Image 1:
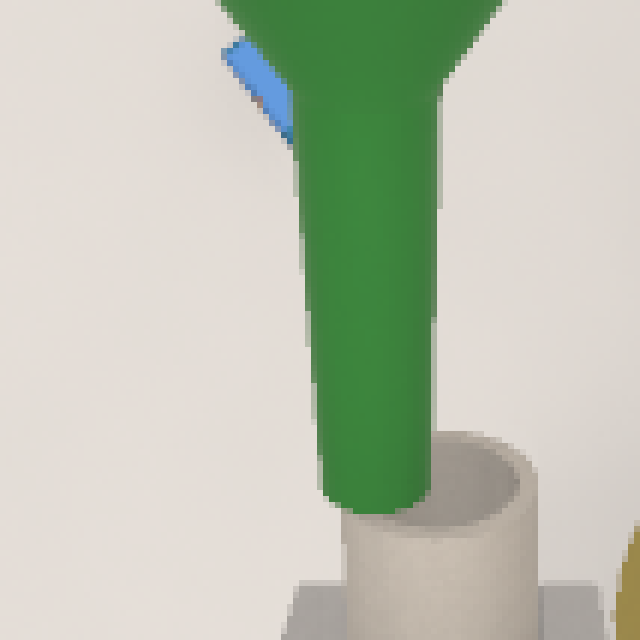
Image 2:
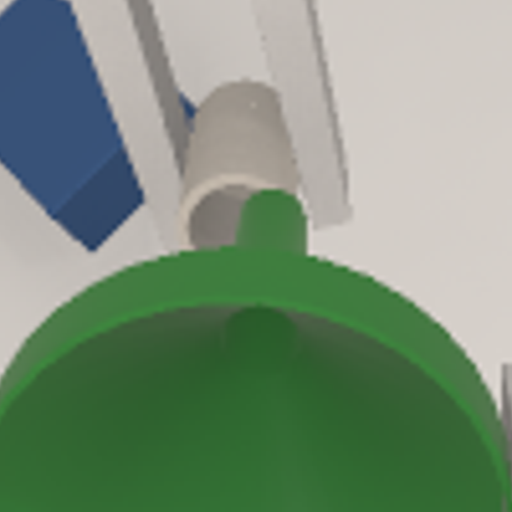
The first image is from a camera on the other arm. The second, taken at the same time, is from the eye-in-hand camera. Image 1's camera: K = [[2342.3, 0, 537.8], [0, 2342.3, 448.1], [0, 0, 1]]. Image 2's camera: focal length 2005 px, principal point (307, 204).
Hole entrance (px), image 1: (439, 483)
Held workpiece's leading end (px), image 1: (375, 483)
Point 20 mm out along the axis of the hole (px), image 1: (432, 248)
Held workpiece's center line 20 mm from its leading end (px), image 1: (369, 250)
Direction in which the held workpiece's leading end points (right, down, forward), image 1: [-0.02, 0.83, 0.55]
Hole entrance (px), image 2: (236, 229)
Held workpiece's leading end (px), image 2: (272, 219)
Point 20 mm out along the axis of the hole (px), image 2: (229, 302)
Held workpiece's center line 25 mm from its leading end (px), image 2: (263, 308)
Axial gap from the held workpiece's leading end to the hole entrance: 0.2 mm
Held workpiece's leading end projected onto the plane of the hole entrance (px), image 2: (272, 218)
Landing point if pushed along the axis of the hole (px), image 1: (375, 486)

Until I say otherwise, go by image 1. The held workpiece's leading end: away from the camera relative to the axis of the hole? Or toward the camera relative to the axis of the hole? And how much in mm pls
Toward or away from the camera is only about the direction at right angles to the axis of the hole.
0.1 mm toward

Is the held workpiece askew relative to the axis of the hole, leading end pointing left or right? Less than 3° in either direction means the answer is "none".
none

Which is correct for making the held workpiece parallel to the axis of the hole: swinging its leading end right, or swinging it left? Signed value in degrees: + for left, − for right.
-1
